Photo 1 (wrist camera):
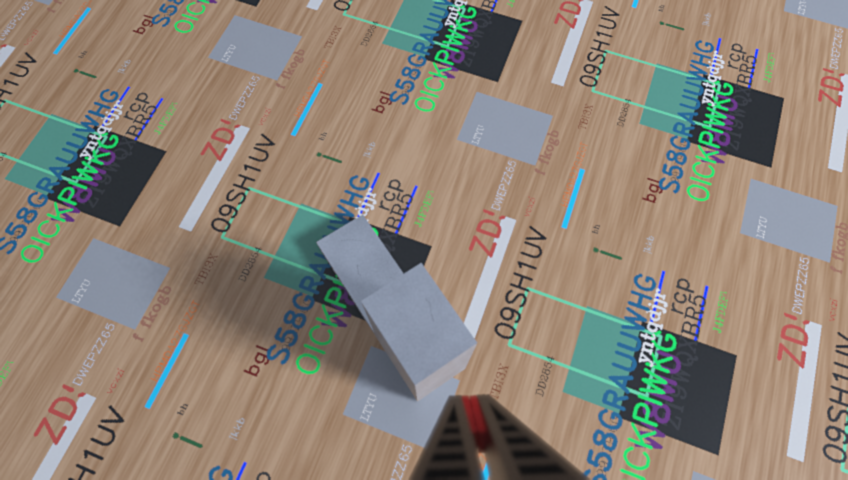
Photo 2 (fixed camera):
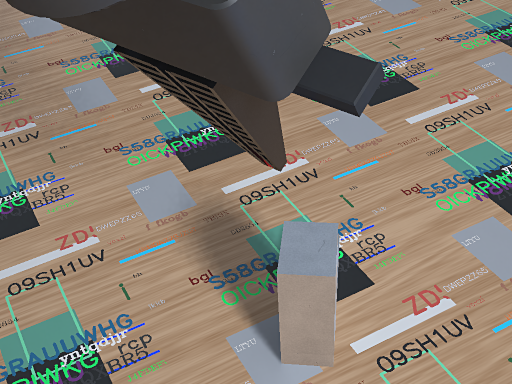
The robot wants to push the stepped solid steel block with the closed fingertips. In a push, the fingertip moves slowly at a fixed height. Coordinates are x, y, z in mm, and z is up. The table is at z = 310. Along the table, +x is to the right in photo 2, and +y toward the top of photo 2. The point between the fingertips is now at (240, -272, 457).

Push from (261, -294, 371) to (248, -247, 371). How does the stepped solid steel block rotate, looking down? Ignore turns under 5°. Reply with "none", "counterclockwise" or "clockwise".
clockwise
